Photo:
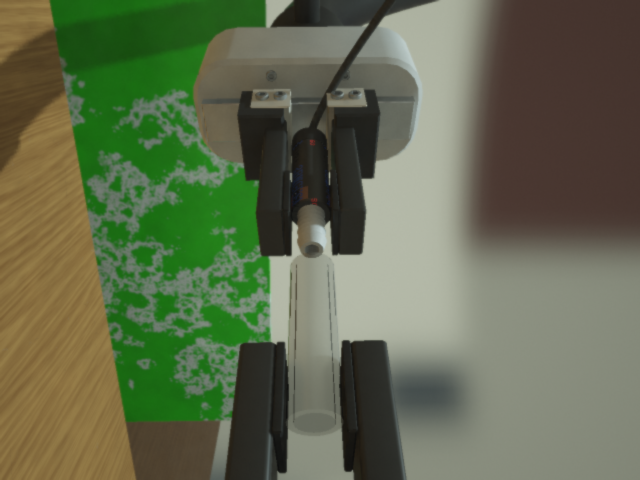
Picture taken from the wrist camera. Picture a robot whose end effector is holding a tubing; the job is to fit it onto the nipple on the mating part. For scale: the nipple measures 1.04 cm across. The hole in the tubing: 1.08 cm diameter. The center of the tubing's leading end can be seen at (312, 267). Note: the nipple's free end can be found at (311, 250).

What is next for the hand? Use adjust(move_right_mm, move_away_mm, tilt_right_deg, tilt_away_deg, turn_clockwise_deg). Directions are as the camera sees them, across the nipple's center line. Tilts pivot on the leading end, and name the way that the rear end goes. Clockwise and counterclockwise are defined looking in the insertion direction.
adjust(0.0, 0.2, 0, 0, 0)
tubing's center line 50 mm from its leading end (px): (314, 409)
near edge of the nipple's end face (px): (311, 241)
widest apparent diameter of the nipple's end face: 23 px
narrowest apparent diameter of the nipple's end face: 17 px
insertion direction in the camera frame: [-0.03, -0.69, 0.73]
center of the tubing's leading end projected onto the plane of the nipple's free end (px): (311, 249)
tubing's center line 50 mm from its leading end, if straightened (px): (315, 409)
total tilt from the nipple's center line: 0 deg
